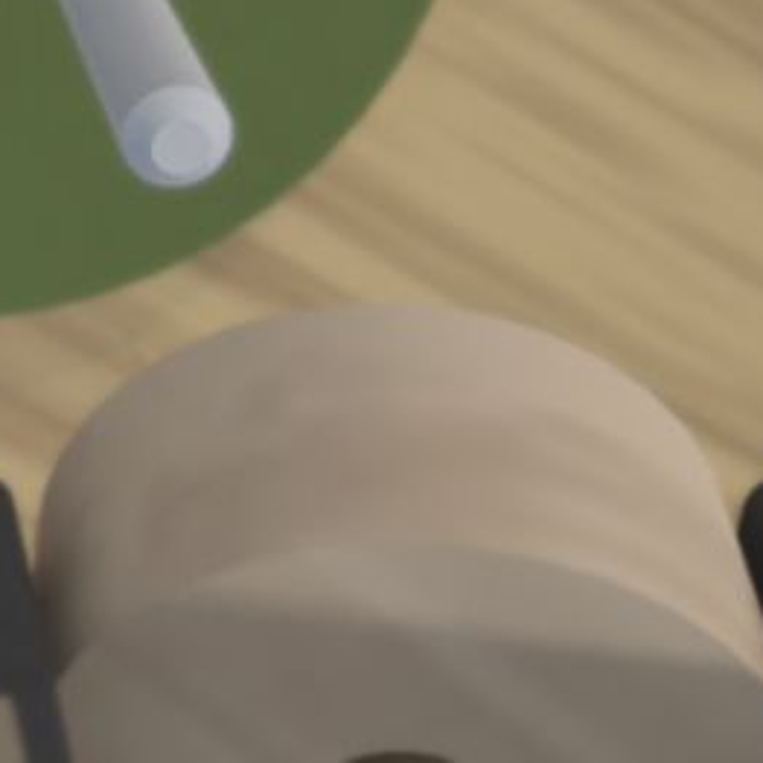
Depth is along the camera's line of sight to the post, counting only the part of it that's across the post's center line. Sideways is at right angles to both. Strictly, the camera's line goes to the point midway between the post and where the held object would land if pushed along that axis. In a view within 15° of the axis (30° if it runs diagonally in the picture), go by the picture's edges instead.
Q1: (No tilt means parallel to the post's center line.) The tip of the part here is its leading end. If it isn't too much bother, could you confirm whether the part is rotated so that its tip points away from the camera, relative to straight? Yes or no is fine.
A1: No
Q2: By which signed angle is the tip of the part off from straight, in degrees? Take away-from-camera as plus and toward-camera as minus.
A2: -4°
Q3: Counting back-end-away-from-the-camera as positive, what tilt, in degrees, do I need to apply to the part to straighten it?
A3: -4 degrees
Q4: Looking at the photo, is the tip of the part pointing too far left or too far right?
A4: It's pointing too far right.
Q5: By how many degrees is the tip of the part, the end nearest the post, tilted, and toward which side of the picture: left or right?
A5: 13° to the right
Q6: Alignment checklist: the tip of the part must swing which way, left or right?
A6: left
